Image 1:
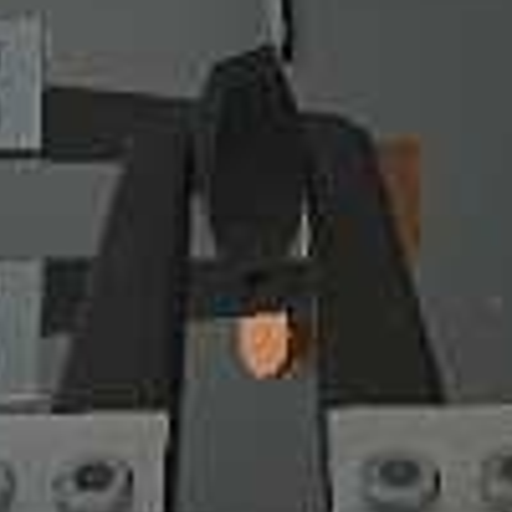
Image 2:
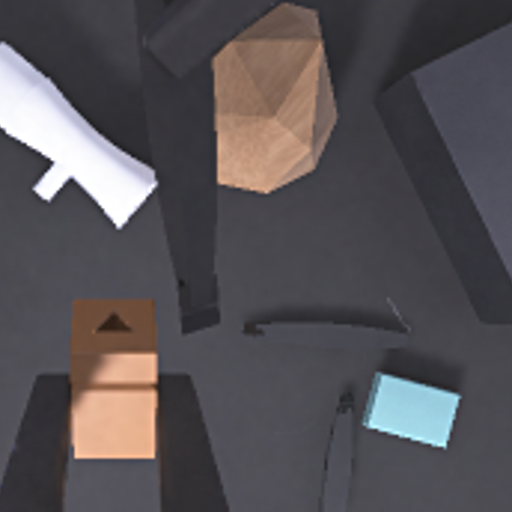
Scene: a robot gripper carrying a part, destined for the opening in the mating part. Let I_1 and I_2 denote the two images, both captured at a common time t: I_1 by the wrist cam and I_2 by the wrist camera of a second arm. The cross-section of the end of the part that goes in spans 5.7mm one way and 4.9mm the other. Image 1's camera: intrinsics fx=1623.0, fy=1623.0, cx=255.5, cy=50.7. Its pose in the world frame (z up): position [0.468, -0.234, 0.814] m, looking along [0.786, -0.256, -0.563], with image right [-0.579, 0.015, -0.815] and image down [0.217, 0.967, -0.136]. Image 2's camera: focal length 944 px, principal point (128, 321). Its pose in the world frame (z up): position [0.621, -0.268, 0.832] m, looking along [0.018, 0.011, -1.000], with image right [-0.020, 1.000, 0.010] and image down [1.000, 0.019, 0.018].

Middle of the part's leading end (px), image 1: (252, 275)

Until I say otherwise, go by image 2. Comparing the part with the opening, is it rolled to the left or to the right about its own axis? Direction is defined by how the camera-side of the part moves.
Right

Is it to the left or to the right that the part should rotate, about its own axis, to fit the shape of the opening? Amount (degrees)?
Left, 20°
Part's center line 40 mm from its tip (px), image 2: (173, 39)
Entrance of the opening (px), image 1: (362, 193)
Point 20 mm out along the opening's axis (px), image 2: (112, 212)
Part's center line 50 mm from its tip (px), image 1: (249, 134)

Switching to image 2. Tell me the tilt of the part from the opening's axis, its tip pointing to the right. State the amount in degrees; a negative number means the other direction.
6

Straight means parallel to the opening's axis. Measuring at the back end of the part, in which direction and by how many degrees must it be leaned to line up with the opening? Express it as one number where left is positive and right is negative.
-6°
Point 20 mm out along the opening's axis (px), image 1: (372, 159)
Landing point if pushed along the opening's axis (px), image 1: (253, 287)

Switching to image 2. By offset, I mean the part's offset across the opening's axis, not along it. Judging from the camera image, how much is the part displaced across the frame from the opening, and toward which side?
12.1 mm toward the right
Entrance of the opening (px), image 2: (113, 324)
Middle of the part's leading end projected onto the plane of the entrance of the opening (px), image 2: (193, 382)

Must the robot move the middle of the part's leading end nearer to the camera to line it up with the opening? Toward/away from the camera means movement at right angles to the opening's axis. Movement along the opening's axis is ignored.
No
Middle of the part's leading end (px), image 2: (196, 323)
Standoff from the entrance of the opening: 1.07 cm
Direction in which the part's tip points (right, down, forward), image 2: [0.11, 0.80, 0.59]

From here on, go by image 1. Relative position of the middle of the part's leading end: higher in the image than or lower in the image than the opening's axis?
Lower

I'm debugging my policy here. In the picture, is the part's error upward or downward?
Downward
